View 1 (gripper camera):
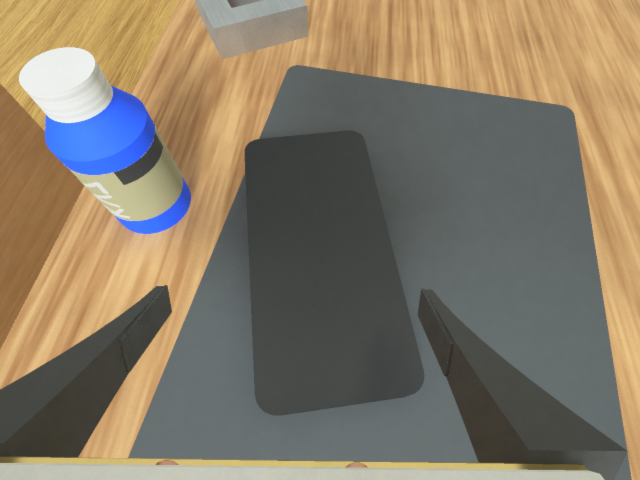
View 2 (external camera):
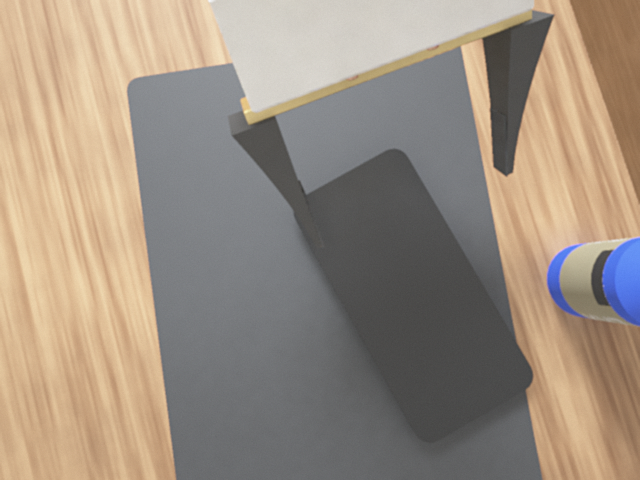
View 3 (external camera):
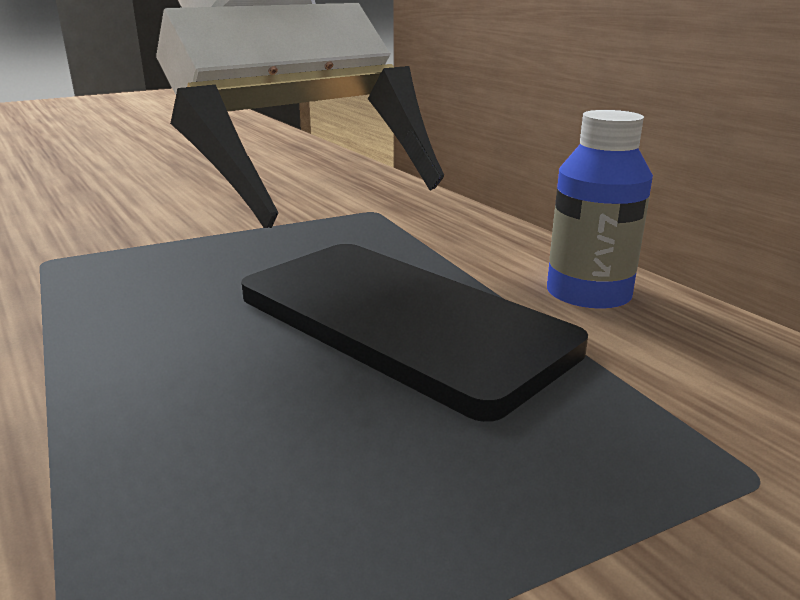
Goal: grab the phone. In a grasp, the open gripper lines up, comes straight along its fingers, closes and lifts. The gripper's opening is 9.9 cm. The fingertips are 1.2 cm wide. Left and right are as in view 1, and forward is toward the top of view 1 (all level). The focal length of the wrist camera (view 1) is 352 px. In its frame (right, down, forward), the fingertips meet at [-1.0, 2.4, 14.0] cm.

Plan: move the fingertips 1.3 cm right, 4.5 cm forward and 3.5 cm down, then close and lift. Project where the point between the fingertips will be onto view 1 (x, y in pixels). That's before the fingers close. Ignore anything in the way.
[324, 241]

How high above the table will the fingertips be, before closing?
1.3 cm

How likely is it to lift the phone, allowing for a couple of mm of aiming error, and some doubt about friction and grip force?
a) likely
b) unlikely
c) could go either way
c
